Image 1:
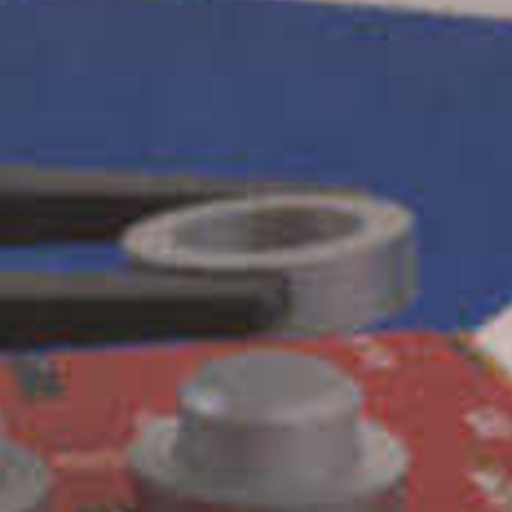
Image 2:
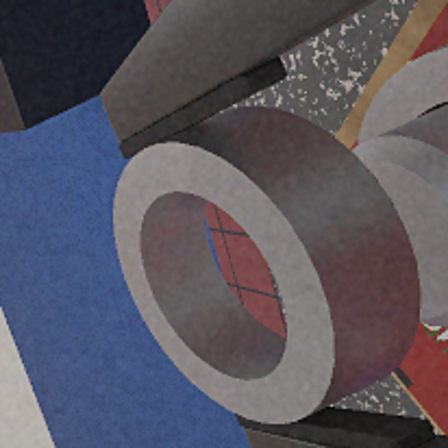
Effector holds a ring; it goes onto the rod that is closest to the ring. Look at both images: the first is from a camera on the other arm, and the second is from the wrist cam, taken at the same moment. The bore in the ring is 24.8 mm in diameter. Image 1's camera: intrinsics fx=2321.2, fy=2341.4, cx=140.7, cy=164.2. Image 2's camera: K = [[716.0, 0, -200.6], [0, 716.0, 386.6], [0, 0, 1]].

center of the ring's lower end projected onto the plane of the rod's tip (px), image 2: x=370, y=212
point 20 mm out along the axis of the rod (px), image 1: x=271, y=227
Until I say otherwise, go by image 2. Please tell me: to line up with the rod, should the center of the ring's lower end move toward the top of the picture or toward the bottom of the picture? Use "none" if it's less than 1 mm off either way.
down
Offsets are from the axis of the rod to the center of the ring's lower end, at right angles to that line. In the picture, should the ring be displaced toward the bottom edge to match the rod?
Yes
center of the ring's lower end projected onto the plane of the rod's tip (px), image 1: x=271, y=387
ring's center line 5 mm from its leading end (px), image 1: x=270, y=264
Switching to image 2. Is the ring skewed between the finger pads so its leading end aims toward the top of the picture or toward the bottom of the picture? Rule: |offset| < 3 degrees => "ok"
ok
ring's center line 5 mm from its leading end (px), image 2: x=240, y=271
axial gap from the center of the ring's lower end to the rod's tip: 11.3 mm
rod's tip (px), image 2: x=391, y=241
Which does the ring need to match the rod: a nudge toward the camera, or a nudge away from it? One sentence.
It needs a nudge toward the camera.
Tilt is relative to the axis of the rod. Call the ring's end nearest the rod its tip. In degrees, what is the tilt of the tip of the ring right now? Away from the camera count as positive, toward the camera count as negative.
+5°
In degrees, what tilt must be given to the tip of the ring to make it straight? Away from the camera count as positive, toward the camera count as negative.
-5°
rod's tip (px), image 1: x=269, y=376
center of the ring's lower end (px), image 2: x=277, y=253
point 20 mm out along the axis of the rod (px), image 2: x=226, y=313
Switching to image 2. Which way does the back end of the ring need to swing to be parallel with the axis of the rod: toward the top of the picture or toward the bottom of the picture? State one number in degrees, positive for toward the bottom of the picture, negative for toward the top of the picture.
-2
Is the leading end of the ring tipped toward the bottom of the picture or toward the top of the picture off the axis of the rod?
up
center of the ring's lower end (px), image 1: x=273, y=302
